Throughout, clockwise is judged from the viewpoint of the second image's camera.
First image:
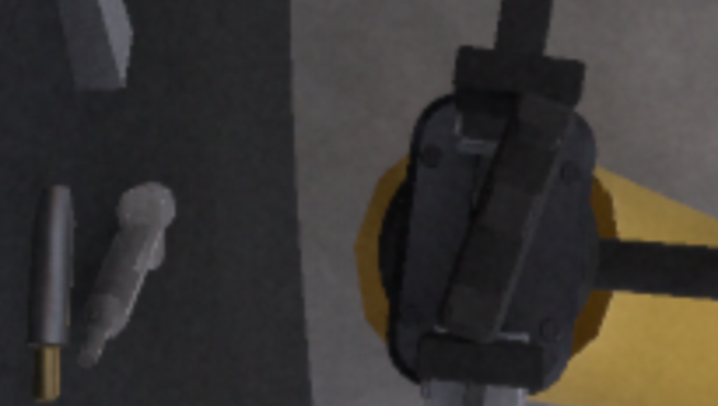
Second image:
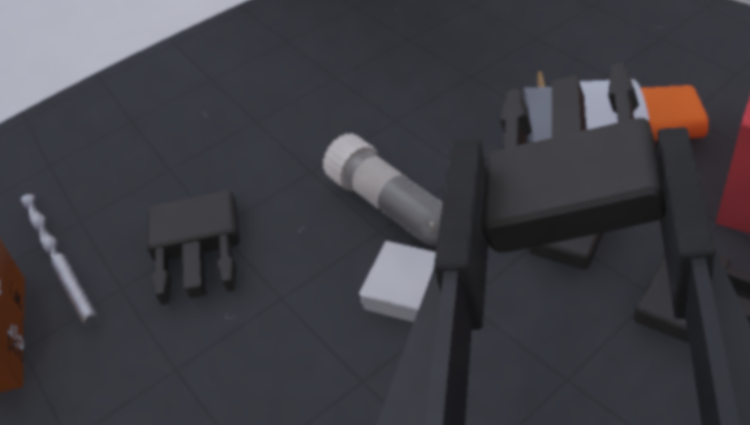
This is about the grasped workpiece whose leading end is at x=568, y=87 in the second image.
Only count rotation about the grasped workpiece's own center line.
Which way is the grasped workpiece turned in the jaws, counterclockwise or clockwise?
counterclockwise
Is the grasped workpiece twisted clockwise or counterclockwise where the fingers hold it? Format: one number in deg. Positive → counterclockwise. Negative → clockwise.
+13
